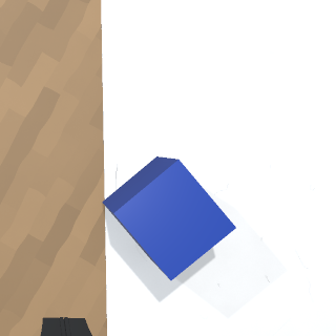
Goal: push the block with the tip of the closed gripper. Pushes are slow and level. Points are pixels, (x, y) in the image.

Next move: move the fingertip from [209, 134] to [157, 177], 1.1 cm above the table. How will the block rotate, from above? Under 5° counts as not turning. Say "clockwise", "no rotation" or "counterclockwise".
counterclockwise
